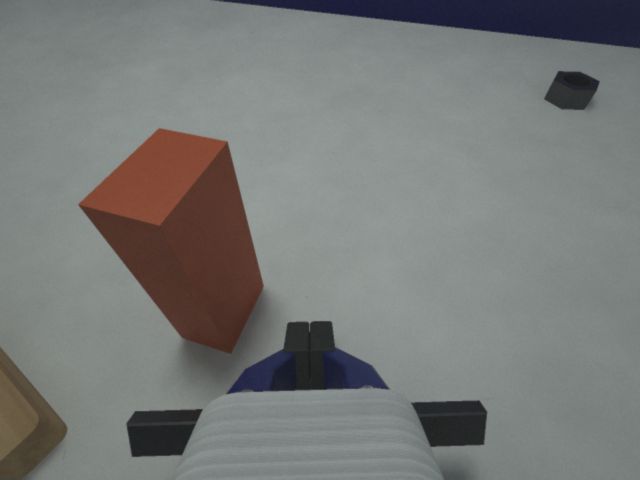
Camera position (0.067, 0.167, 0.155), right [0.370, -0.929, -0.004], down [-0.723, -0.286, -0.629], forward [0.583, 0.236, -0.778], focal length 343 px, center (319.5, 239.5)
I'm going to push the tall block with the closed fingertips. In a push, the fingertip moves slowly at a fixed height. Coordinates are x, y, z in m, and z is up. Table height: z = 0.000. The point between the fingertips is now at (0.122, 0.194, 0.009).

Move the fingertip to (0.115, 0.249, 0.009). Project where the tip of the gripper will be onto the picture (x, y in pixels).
(196, 311)

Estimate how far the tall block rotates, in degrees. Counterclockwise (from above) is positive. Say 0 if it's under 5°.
-62

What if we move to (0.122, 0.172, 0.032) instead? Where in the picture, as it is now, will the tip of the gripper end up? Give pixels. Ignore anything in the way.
(362, 335)

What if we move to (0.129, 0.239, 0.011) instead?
(229, 292)
